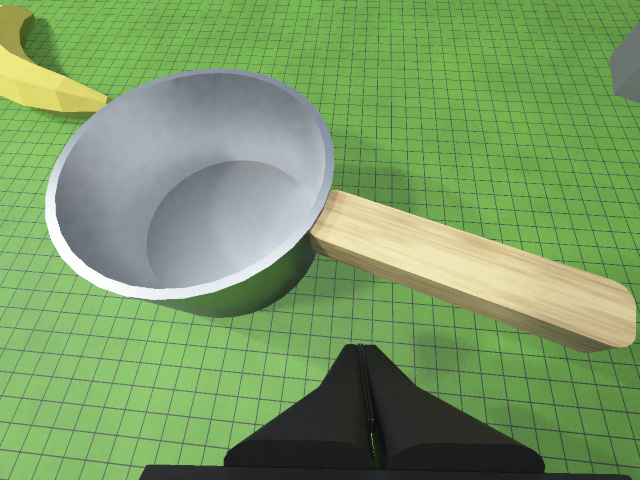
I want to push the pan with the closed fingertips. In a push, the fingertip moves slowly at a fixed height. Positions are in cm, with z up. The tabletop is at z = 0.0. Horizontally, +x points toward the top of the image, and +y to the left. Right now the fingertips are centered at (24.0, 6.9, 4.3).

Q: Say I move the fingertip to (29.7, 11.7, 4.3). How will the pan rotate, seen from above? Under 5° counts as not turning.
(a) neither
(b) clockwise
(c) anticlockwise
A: a
